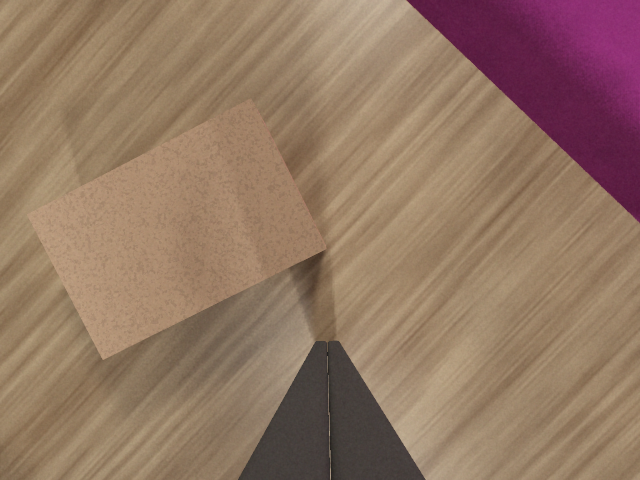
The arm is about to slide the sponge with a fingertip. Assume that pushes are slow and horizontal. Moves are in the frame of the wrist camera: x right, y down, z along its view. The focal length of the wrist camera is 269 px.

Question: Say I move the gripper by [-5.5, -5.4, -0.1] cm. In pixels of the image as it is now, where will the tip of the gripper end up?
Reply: [215, 242]

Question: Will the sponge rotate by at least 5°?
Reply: No
